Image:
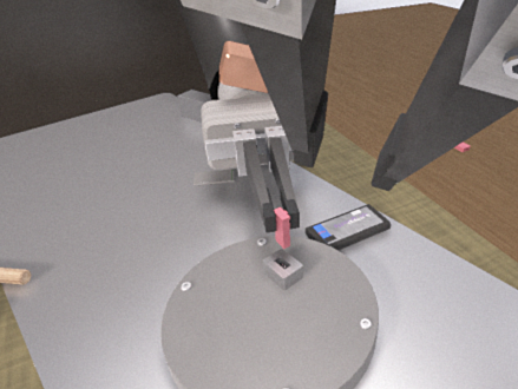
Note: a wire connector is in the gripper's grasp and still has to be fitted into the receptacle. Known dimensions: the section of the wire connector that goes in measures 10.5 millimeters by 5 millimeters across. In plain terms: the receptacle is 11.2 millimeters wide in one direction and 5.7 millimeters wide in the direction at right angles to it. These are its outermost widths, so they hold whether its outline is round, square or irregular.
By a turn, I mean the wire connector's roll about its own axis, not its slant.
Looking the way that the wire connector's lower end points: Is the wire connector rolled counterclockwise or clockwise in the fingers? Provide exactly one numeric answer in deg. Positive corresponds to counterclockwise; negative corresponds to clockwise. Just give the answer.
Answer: +20.8

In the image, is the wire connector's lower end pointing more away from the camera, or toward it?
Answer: away

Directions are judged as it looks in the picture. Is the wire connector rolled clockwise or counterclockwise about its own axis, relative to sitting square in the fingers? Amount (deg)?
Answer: counterclockwise, 20.8°

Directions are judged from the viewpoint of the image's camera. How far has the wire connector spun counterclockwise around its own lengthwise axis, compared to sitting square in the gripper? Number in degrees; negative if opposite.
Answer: +20.8

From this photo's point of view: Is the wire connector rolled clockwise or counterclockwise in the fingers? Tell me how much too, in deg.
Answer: counterclockwise, 20.8°
